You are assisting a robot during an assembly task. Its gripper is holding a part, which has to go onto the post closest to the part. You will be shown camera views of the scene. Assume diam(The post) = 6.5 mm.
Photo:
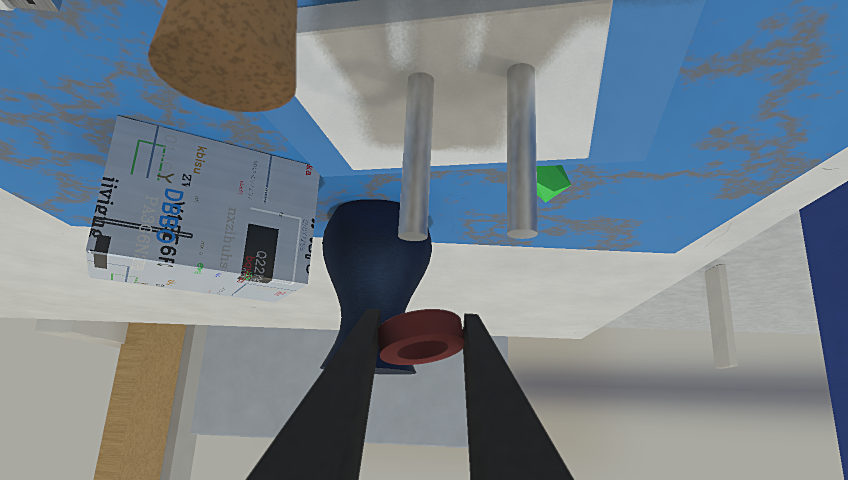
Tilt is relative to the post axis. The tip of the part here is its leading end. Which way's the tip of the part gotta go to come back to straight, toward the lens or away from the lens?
Toward

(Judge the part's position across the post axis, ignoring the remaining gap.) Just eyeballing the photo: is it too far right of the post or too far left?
It's too far right.

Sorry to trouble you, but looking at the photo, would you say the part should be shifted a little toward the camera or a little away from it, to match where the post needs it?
toward

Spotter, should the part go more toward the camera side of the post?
Yes

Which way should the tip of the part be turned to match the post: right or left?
Right

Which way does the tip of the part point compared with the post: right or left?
Left

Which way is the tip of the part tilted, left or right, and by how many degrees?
Left, 11 degrees
